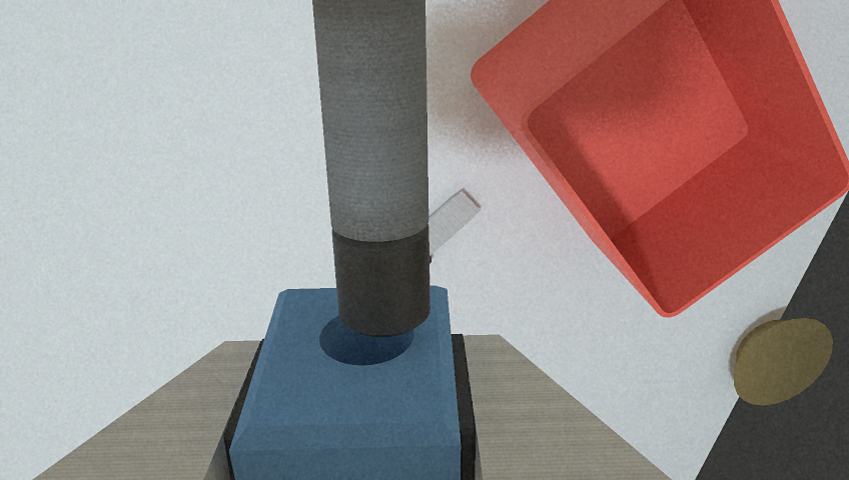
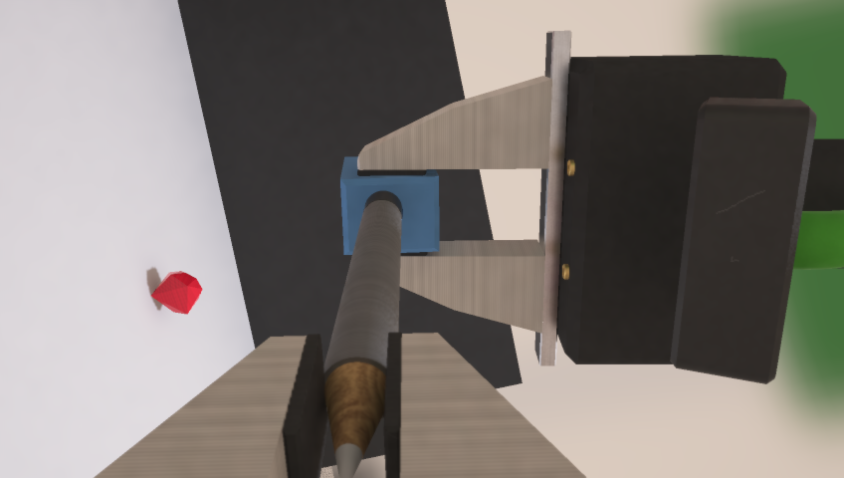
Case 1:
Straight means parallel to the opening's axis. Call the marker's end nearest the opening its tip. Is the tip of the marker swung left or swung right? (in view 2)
It's swung right.

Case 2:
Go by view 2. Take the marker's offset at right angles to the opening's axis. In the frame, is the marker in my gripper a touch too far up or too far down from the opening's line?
up

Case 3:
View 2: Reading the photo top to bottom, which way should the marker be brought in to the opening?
Toward the bottom

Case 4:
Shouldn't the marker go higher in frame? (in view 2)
No
